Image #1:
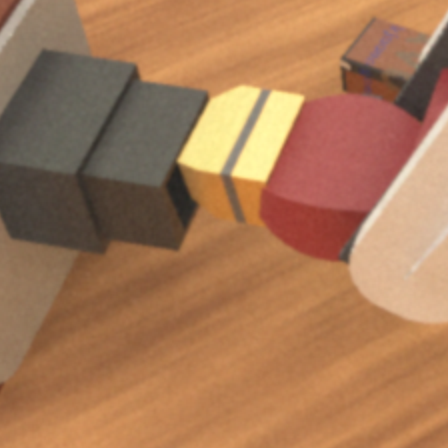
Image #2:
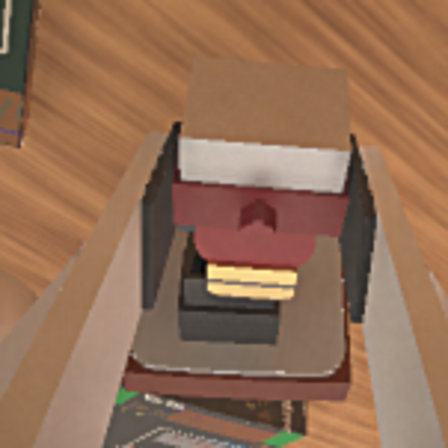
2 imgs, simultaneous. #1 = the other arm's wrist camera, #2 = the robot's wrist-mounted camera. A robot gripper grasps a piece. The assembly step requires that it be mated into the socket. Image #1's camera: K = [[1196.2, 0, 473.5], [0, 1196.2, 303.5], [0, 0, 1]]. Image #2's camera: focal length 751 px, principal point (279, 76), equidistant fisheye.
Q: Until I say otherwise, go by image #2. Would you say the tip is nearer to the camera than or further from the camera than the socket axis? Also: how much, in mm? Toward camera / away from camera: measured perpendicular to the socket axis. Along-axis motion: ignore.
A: Nearer, 10.8 mm
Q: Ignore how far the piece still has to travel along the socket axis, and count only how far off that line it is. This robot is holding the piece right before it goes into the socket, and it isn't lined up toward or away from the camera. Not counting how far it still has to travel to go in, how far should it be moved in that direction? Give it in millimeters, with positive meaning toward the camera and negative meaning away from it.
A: -10.8 mm
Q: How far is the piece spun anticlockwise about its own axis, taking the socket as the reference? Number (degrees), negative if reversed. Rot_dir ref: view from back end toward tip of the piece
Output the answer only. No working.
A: -2
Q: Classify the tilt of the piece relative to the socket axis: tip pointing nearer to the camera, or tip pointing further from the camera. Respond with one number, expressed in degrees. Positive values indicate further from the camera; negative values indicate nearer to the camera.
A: 0
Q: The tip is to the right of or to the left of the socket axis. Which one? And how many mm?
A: Right, 5.1 mm
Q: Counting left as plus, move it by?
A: 5.1 mm
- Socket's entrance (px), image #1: (193, 170)
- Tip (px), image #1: (199, 151)
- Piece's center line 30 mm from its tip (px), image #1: (375, 182)
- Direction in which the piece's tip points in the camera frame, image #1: [-0.98, -0.18, 0.12]
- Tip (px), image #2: (250, 280)
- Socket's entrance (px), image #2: (231, 253)
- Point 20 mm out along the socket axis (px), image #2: (232, 207)
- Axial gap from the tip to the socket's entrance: 4.9 mm
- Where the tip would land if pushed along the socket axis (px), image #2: (249, 290)
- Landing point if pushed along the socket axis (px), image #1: (171, 147)
